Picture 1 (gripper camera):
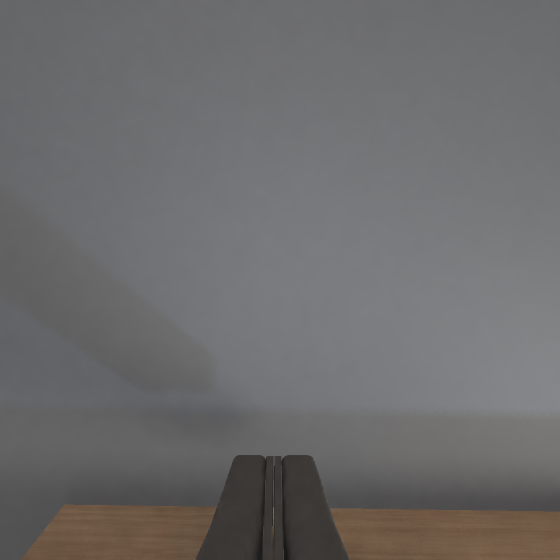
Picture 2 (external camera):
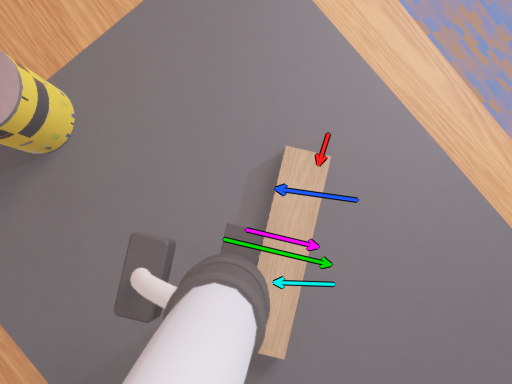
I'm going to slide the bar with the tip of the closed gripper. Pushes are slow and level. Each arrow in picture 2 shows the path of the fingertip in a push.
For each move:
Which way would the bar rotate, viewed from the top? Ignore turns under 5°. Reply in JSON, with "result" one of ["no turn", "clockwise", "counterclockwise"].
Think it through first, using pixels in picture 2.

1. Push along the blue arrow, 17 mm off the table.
Center of mass: (284, 250)
Path: (356, 200) to (276, 188)
Looking along the push, its line passes 54 mm right of the center of mass.
Pushing on the right turns it counterclockwise.
Answer: {"result": "counterclockwise"}
